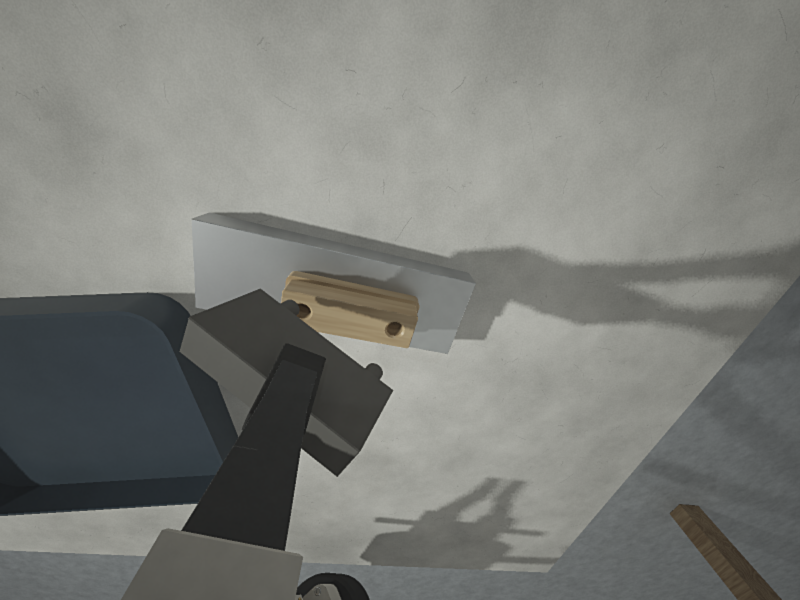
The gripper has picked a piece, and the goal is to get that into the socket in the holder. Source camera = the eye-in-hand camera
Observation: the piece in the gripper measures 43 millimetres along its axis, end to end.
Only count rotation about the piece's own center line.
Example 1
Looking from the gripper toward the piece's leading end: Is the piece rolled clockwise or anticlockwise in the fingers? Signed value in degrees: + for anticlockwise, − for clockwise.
-4
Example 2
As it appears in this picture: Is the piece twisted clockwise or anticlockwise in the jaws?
clockwise
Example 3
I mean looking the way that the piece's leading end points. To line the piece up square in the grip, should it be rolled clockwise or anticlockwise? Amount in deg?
anticlockwise, 4°
